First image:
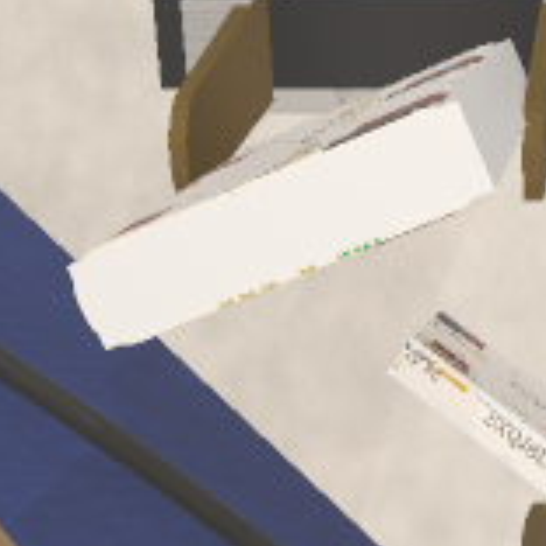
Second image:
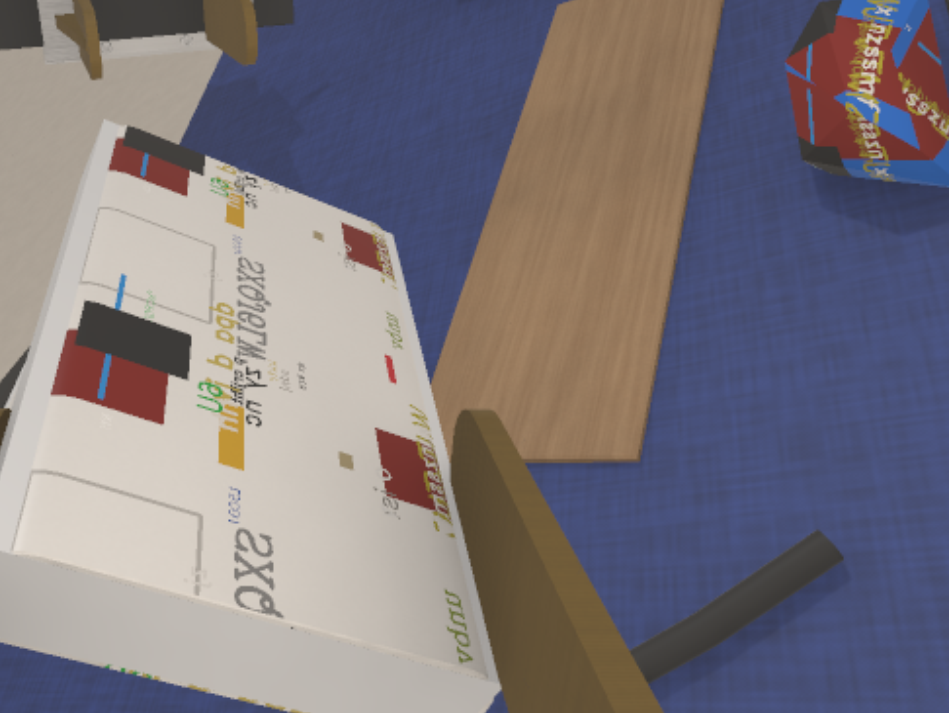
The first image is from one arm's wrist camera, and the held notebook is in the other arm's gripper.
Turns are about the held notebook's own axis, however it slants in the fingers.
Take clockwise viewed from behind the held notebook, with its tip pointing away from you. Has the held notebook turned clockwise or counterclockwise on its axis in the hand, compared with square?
Clockwise
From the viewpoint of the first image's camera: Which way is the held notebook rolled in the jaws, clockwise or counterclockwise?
Counterclockwise
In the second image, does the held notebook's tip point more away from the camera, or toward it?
Away
